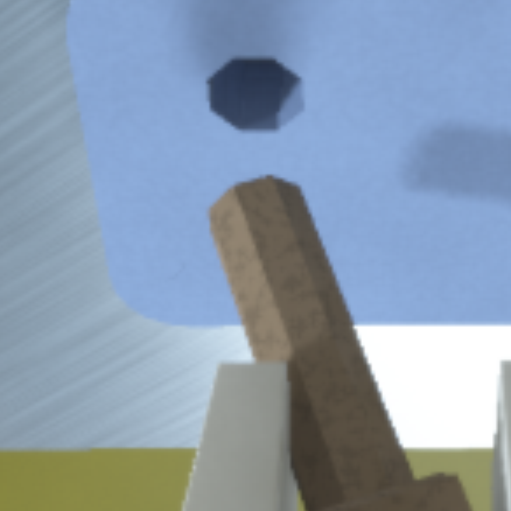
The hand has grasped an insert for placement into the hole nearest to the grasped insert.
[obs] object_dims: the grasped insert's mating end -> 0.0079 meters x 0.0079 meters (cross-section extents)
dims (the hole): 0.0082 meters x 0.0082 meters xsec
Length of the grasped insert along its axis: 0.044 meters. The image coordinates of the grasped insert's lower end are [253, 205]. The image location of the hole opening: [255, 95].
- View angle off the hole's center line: 40 deg
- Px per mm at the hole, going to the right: 11.7
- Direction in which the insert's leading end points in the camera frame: [-0.33, -0.75, 0.58]
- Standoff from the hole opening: 8.6 mm
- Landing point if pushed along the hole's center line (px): [259, 138]
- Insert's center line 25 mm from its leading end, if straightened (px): [233, 449]

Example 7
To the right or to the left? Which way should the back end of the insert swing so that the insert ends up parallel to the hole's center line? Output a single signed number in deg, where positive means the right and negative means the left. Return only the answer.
-20

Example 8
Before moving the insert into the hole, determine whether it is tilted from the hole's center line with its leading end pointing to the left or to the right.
Left

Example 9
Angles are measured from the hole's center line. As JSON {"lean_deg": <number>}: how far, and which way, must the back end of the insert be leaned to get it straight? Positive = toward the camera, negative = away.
{"lean_deg": 7}

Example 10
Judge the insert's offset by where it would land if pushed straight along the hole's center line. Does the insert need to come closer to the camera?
Yes.

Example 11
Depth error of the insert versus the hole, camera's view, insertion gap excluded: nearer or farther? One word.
farther
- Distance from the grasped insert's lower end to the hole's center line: 5.0 mm
